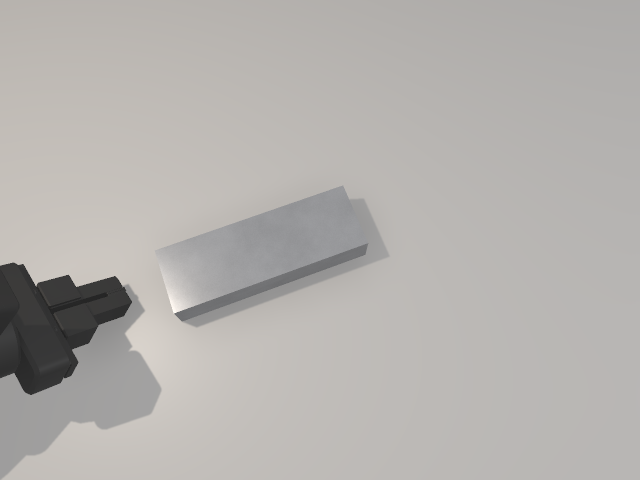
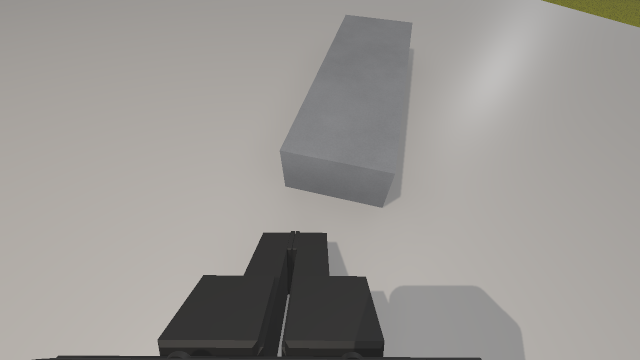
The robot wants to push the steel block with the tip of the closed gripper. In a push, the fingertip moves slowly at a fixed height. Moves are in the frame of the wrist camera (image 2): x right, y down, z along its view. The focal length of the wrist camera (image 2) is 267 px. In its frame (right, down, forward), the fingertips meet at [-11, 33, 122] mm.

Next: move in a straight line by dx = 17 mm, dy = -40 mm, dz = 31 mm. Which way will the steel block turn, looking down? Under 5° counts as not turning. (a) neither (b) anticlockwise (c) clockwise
a

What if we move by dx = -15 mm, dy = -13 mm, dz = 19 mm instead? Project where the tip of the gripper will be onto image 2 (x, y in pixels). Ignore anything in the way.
[271, 217]

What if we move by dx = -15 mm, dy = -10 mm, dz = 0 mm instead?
[262, 229]

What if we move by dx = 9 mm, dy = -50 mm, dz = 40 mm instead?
[316, 150]
